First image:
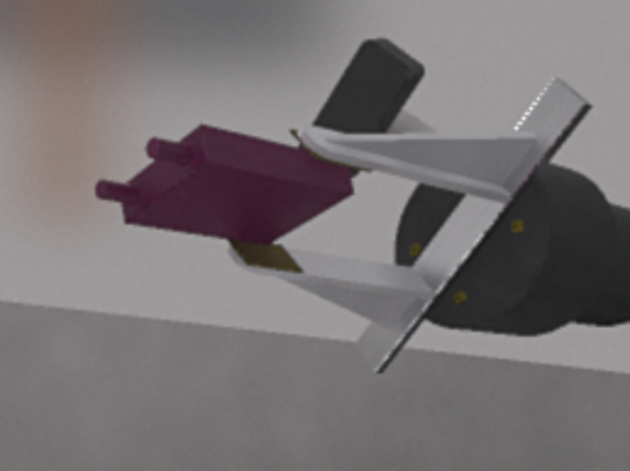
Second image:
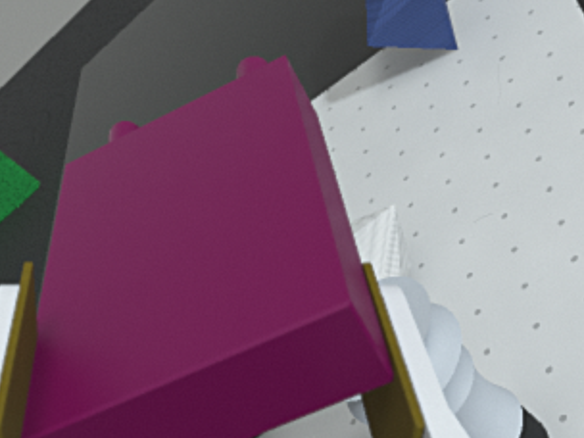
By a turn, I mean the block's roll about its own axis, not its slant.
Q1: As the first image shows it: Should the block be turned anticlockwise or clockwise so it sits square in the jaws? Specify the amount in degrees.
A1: anticlockwise, 29°
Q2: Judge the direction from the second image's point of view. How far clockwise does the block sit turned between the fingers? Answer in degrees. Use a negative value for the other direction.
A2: -29
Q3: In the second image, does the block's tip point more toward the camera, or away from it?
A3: away
